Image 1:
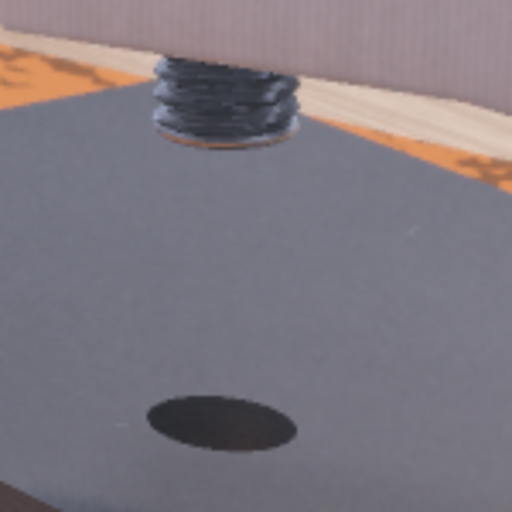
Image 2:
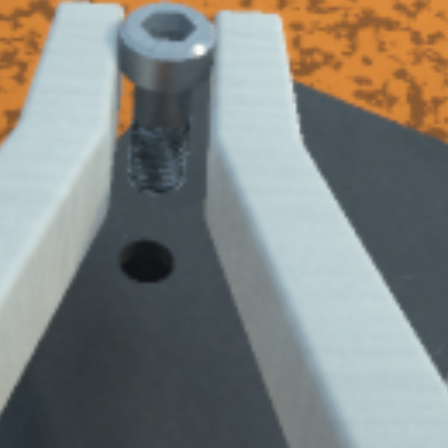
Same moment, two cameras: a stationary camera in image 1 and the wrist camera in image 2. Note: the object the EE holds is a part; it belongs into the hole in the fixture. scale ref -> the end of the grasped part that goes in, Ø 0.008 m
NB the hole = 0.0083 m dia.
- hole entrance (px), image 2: (146, 261)
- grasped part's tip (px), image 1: (226, 129)
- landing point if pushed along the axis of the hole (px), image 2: (147, 253)

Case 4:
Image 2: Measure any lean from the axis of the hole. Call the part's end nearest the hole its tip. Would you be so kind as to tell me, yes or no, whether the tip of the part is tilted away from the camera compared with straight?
No
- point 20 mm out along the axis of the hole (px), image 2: (157, 169)
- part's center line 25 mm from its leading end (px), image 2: (167, 32)

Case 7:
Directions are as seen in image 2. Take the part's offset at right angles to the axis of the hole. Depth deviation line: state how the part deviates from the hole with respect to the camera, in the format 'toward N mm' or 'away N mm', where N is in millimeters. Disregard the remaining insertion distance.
away 1.5 mm
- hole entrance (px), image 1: (222, 423)
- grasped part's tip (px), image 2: (156, 178)
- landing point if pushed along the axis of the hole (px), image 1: (196, 417)
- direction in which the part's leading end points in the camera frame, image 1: [0.00, 0.92, 0.39]

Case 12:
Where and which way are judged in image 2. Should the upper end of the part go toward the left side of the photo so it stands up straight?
No

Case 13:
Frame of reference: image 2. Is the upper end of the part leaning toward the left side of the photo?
Yes
